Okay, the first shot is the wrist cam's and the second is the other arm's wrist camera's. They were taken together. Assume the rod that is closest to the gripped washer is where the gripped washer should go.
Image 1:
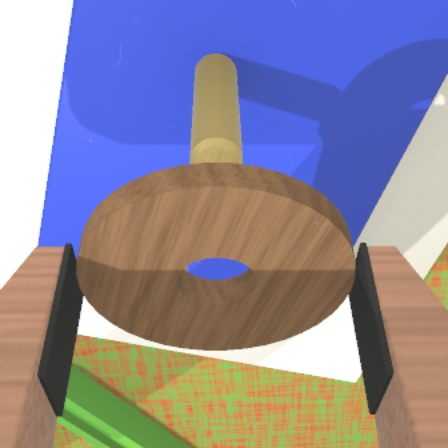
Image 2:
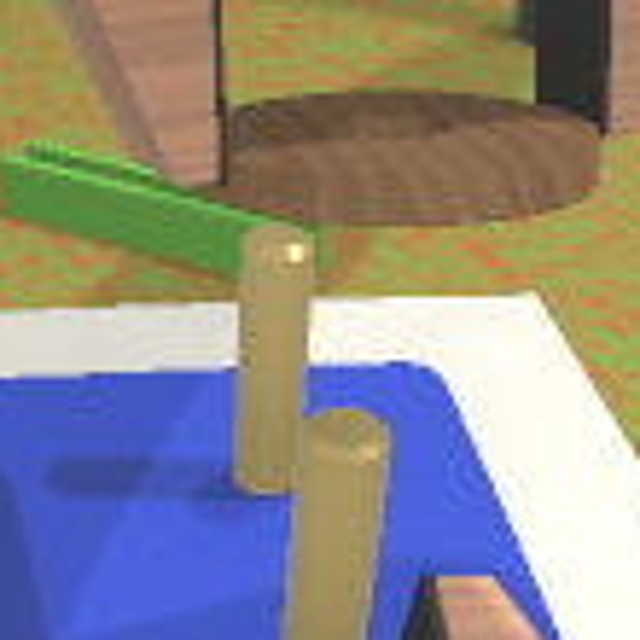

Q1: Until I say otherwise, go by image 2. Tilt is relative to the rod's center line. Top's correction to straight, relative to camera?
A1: 9° toward the camera.

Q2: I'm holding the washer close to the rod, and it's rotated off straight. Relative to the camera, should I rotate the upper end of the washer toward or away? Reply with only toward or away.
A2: toward

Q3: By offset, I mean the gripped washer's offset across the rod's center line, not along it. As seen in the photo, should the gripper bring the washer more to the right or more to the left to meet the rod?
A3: It should bring it more to the left.

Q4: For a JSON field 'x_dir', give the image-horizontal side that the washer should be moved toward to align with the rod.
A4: left

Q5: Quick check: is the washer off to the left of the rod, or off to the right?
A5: It's off to the right.

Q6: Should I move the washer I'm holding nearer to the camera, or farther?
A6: I should move it farther.

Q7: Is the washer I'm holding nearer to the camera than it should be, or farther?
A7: It's nearer than it should be.

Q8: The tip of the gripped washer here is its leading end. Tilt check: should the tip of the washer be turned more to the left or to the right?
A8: left

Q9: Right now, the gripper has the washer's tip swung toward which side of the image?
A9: Right
